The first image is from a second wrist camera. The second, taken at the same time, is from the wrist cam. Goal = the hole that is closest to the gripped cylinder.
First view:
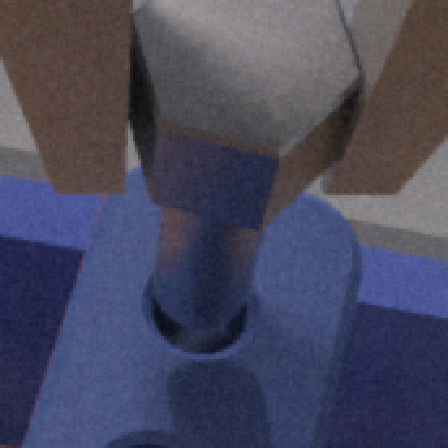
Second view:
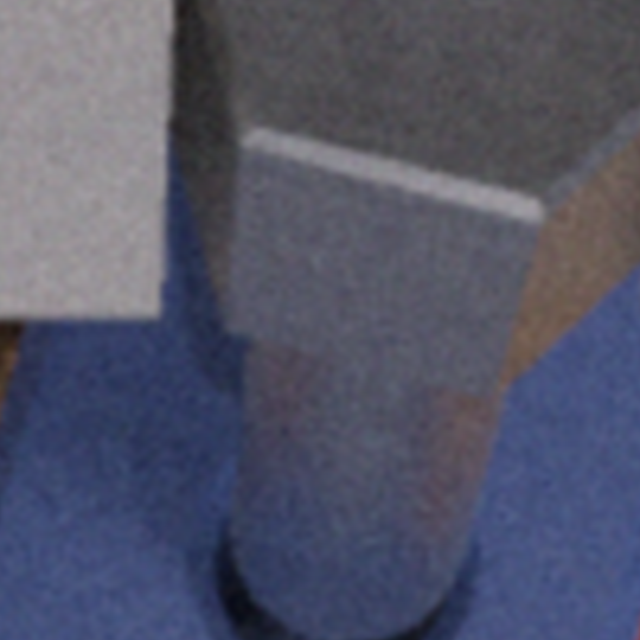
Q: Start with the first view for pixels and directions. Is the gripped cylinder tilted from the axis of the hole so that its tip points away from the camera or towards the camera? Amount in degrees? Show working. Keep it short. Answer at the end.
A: Tip at (201, 284)
50 mm back along its center line: (241, 70)
If it were straight, that would be at (278, 9)
The difference has a component of 66.1 px towards the camera
At about 10.56 px/mm, that's 66.1 / 10.56 = 6.3 mm
Its tail end leans asin(6.3 / 50) = 7° that way, so its tip points away from the camera
So: 7° away

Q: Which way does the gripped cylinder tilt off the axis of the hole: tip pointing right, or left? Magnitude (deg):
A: 2° right

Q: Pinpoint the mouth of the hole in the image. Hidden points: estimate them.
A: (201, 305)

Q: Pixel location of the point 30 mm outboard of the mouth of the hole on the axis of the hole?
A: (240, 172)

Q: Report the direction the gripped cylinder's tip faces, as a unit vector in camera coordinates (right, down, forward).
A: [0.00, 0.32, 0.95]

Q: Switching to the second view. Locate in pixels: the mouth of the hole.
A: (332, 558)

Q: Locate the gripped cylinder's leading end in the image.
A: (347, 532)

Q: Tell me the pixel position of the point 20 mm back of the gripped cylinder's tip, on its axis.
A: (379, 364)

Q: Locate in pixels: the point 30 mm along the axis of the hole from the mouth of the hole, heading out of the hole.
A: (329, 388)

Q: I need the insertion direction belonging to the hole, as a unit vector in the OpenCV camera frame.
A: [0.06, 0.21, 0.98]

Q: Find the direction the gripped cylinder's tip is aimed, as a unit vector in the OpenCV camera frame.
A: [0.00, 0.32, 0.95]

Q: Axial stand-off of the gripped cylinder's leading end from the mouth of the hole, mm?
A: 5.4 mm

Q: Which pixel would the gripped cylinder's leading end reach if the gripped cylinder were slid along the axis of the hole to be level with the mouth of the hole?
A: (347, 558)

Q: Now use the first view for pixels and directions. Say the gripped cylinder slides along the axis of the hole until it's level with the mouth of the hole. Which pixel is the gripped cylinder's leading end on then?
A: (195, 305)
